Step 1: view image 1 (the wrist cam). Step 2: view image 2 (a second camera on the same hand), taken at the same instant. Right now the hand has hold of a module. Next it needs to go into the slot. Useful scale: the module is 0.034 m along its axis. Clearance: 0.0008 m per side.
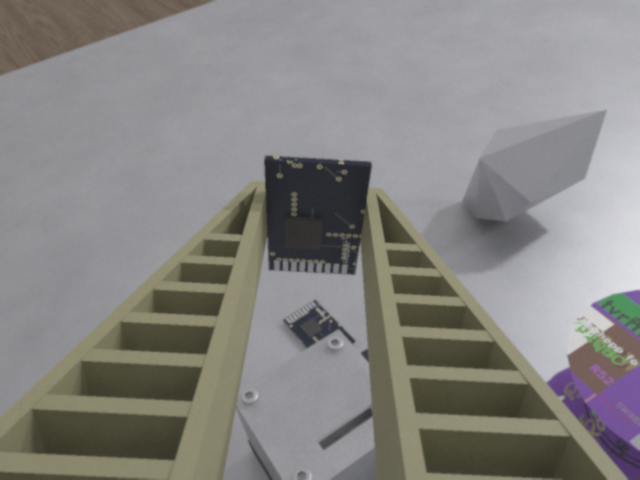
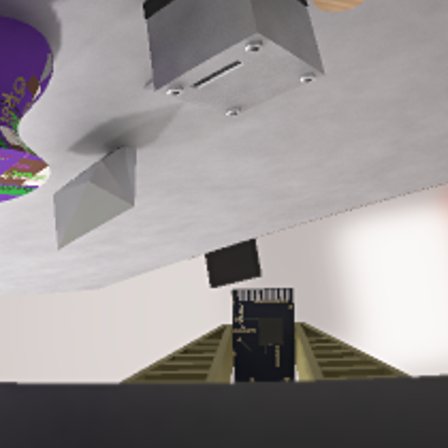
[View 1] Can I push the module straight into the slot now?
Not yet. Swing the module's tail end 7.7 degrees left and 5.5 degrees away from the camera, pivoting on its tip. Roll it 35.6 degrees counterclockwise, as seen from its tail end. Shift the module 3 mm right and 1 mm away from the camera. Then slide it straight in.
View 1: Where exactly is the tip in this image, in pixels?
x=312, y=270
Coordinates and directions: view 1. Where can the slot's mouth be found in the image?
x=347, y=427
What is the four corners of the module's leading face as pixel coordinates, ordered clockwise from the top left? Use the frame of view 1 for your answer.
x=269, y=265, x=355, y=270, x=355, y=275, x=268, y=270
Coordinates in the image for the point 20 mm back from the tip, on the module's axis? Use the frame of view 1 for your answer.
x=315, y=212
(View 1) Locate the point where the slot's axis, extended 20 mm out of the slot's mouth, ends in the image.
x=342, y=397
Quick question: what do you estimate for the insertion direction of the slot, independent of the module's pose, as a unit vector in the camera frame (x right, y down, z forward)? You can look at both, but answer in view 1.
[0.10, 0.71, 0.70]
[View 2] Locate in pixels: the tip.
x=262, y=288
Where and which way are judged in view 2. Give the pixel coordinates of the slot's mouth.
x=216, y=75
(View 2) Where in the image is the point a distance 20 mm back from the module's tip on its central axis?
x=264, y=347
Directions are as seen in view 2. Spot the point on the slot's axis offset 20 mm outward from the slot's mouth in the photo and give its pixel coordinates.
x=224, y=121
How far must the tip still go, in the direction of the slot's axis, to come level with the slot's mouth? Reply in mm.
83 mm
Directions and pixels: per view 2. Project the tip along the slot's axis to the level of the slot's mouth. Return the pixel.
x=223, y=71
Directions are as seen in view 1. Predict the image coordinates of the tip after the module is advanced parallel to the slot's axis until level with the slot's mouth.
x=338, y=432
